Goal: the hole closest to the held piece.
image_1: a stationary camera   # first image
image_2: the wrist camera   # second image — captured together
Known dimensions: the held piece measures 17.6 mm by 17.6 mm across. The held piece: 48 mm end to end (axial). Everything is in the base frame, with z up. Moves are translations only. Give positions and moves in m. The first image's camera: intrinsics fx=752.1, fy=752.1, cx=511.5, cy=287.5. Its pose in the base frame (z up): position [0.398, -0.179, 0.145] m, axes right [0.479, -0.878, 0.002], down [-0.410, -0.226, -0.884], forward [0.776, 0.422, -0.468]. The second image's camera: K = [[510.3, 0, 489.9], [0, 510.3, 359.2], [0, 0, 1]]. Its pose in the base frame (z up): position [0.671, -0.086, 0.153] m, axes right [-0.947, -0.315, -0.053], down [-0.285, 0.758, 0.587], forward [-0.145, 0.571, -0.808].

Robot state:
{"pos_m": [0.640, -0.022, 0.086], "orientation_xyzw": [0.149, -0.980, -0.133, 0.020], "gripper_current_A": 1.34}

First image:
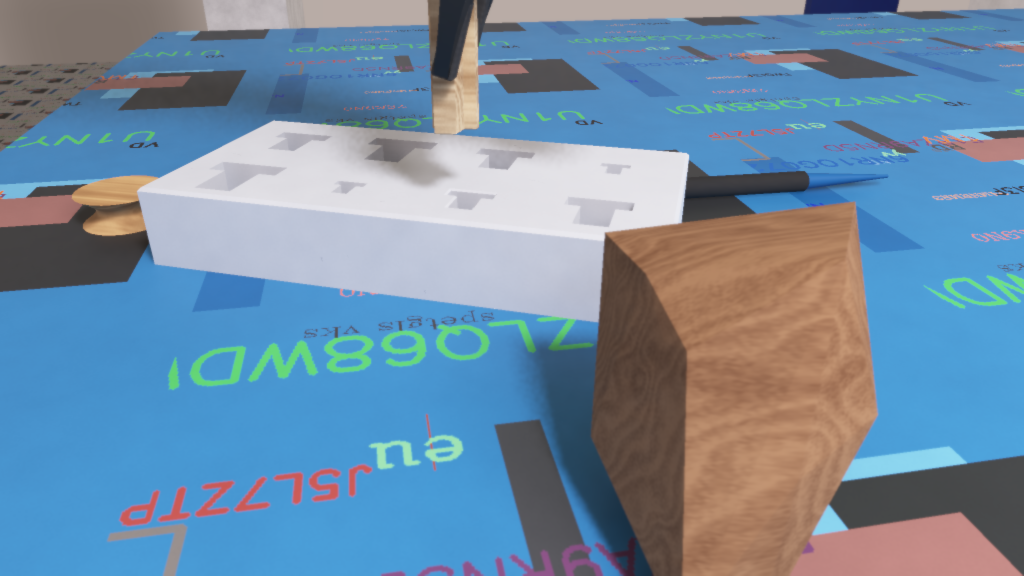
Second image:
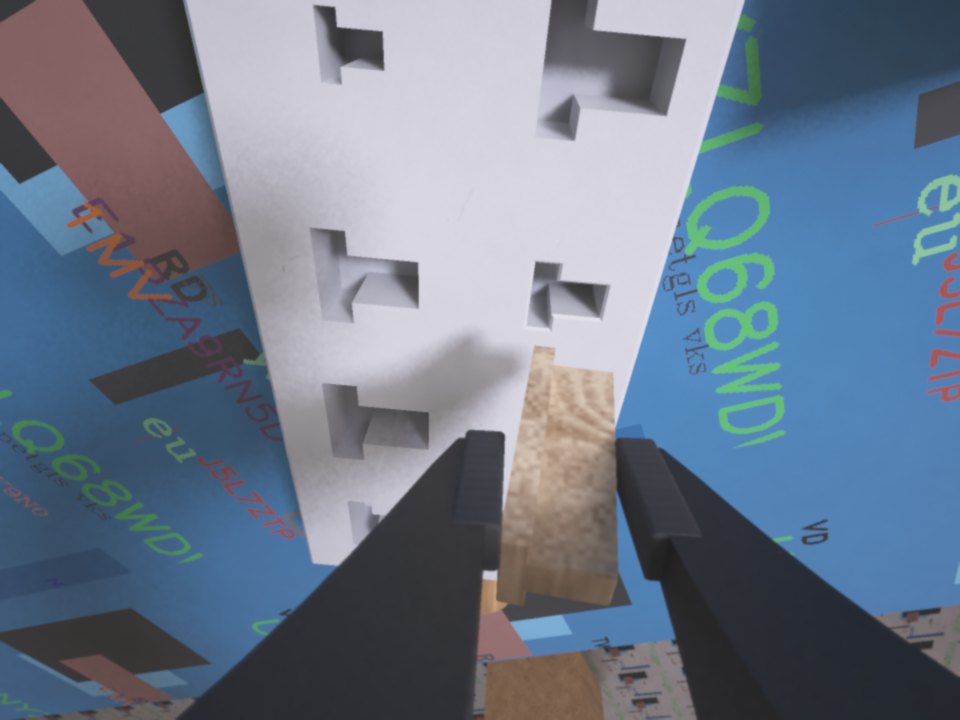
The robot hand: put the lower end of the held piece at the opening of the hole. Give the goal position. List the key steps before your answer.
Now at [0.640, -0.022, 0.086]
Move by [0.001, -0.005, -0.027]
x: 0.640 + 0.001 = 0.641
y: -0.022 - 0.005 = -0.027
z: 0.086 - 0.027 = 0.059
=> [0.641, -0.027, 0.059]
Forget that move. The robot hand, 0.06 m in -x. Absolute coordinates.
[0.580, -0.022, 0.086]
